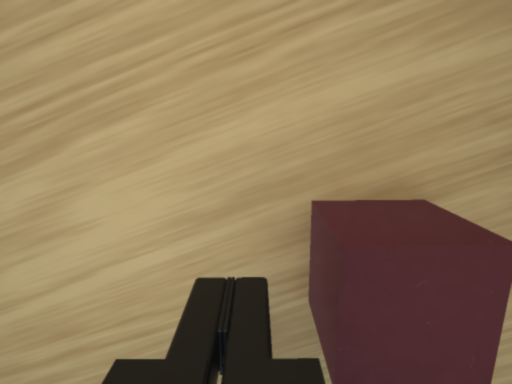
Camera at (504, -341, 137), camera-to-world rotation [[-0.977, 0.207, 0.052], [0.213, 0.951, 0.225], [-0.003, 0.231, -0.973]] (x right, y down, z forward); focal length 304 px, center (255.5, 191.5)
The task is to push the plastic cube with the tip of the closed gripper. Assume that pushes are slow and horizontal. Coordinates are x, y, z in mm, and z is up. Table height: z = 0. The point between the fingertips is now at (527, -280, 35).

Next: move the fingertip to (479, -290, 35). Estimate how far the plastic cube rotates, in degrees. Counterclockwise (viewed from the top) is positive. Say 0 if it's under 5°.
-25

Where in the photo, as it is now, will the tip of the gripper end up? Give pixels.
(354, 246)

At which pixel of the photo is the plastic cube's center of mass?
(386, 280)

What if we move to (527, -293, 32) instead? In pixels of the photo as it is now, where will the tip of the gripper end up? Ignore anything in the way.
(224, 260)

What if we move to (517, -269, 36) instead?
(263, 316)

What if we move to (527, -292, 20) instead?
(227, 248)

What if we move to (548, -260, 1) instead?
(205, 298)

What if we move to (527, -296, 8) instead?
(228, 230)

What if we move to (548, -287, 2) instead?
(191, 251)
